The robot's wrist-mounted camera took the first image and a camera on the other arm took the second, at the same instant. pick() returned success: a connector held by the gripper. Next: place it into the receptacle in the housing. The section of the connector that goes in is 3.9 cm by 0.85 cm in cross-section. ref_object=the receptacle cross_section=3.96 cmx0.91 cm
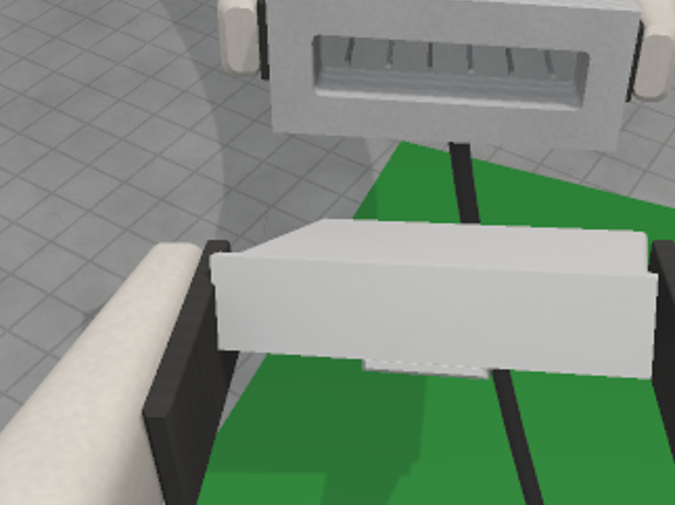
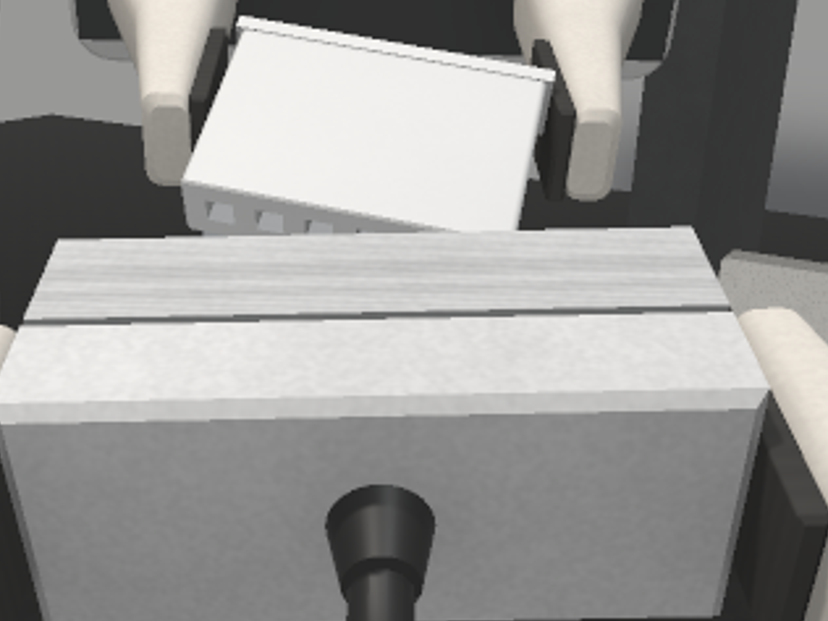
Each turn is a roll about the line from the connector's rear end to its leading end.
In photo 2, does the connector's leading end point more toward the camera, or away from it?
toward
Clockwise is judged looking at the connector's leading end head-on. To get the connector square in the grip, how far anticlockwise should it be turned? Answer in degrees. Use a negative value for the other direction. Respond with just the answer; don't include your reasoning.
-1
